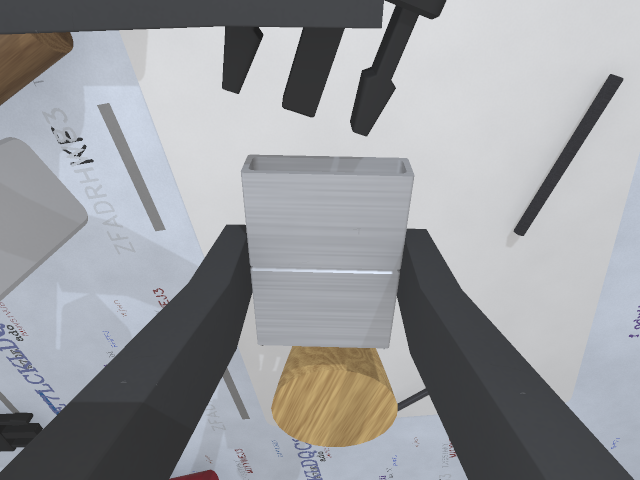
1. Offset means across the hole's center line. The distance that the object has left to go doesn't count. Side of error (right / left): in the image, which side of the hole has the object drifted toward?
Left
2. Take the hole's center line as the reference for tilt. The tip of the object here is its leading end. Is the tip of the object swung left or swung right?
It's swung left.
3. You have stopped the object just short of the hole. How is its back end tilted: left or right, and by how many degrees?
Right, 18°
